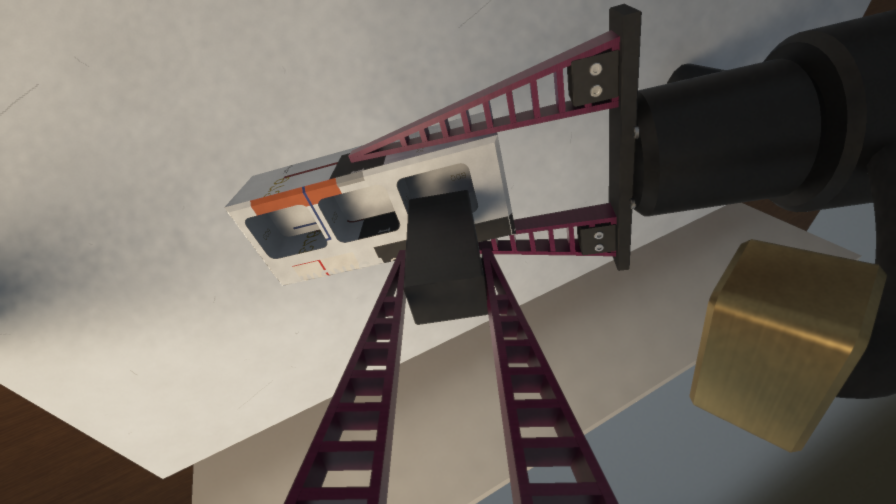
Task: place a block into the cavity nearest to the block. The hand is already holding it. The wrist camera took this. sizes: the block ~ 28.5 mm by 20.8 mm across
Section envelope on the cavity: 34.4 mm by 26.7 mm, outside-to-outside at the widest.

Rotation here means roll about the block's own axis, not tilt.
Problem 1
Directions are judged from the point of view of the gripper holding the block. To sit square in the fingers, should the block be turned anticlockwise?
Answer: no
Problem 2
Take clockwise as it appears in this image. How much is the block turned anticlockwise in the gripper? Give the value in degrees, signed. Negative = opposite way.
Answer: 9
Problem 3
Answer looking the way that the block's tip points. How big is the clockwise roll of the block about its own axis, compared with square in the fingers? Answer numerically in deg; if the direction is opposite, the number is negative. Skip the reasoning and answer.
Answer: -9
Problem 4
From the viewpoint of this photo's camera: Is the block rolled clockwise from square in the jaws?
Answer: no
